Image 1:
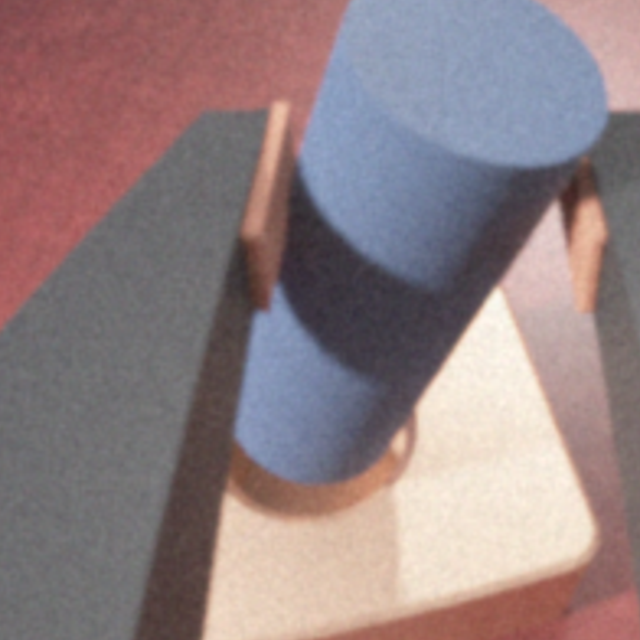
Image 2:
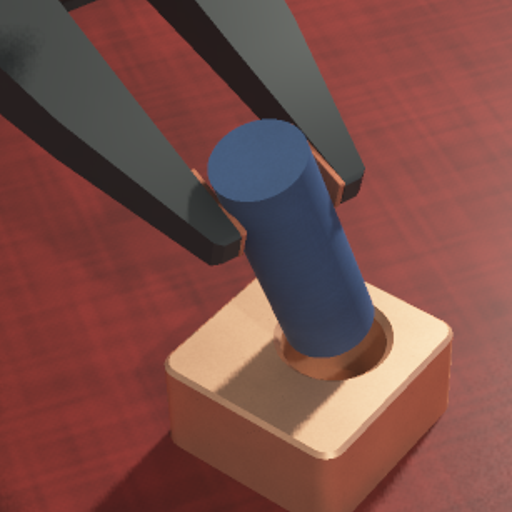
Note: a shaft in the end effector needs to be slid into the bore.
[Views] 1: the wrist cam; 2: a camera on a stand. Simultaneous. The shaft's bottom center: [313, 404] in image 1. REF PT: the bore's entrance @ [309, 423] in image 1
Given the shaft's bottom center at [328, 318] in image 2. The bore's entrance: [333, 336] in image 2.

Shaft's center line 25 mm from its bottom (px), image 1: [355, 316]
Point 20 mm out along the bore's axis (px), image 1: [295, 356]
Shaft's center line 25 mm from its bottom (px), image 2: [305, 266]
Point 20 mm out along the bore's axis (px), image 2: [333, 284]
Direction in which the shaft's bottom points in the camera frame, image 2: [0.20, 0.59, 0.78]
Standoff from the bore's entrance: 7 mm
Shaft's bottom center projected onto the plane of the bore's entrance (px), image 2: [328, 337]
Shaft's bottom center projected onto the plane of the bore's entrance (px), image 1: [317, 427]
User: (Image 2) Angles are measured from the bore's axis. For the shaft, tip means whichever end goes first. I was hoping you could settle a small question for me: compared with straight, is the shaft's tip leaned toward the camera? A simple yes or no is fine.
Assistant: No
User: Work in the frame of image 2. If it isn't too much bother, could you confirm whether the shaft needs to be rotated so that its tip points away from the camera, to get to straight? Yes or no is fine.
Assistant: No
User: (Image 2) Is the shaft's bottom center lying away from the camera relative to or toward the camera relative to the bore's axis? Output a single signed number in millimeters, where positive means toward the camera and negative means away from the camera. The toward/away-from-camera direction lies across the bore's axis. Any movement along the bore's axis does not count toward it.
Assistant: 0
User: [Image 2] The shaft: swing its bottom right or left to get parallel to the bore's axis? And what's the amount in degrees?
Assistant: 14 deg left
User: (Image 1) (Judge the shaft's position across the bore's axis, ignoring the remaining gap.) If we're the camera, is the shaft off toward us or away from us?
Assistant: toward us
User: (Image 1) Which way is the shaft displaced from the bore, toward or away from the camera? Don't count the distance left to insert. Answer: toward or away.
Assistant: toward
